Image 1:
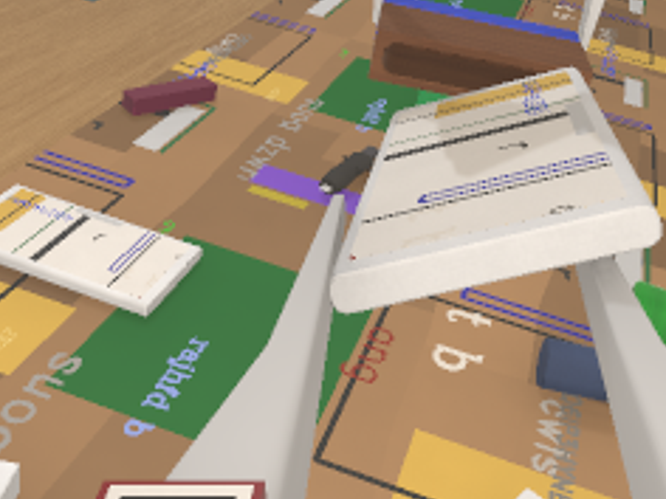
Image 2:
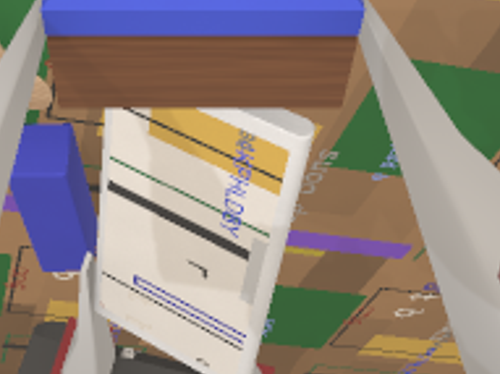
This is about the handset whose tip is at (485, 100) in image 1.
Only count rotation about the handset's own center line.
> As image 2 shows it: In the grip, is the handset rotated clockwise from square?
yes
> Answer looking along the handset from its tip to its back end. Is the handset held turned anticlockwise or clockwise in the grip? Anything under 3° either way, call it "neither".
clockwise
